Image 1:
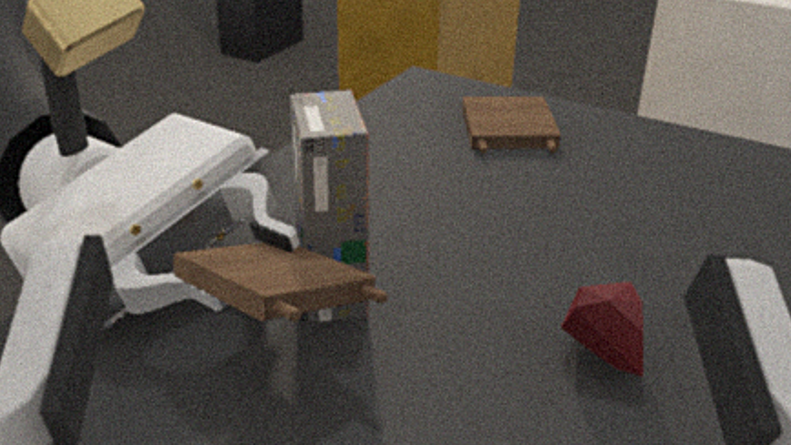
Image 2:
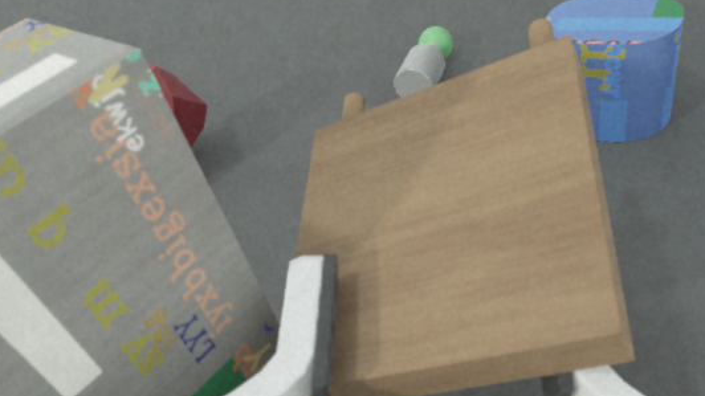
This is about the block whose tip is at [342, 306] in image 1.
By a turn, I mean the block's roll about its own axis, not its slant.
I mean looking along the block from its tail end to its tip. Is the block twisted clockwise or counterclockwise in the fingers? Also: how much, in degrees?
Counterclockwise, 30 deg
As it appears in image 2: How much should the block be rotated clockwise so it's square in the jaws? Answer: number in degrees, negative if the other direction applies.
30
